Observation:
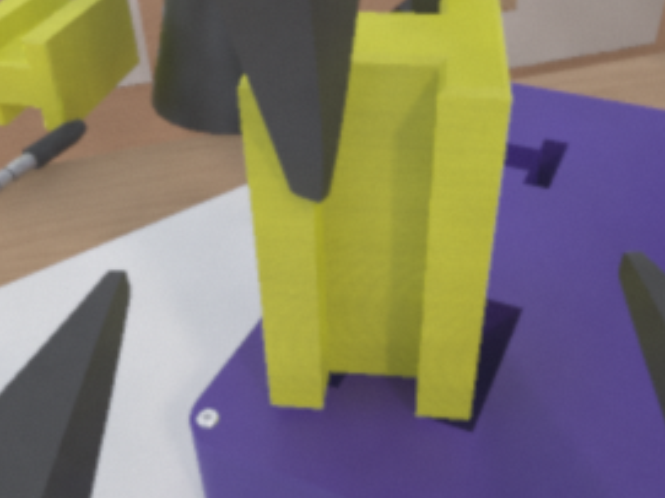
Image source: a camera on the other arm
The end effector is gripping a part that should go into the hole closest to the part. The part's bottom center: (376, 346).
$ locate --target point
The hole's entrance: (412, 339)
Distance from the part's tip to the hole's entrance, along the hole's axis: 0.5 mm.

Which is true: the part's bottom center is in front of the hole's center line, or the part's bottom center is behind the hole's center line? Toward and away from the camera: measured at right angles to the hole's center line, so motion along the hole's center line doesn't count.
in front

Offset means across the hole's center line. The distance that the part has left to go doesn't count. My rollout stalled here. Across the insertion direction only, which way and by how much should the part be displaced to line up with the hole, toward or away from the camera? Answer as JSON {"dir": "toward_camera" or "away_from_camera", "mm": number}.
{"dir": "away_from_camera", "mm": 3.3}

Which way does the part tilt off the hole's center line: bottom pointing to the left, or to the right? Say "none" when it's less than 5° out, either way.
none

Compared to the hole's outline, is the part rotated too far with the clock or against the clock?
against

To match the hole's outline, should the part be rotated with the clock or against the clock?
with

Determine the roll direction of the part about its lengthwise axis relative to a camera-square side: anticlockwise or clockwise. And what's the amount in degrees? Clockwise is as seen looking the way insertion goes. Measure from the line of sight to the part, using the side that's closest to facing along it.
clockwise, 4°

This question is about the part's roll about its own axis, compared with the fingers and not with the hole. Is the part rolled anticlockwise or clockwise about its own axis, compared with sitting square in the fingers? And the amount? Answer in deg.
anticlockwise, 22°

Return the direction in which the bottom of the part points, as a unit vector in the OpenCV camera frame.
[0.01, 0.78, 0.63]

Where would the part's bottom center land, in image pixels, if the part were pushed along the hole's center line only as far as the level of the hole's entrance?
(376, 348)

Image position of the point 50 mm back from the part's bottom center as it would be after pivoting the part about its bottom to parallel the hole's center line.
(380, 156)

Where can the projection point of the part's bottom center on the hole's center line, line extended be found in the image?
(412, 337)

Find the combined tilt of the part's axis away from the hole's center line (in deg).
0°
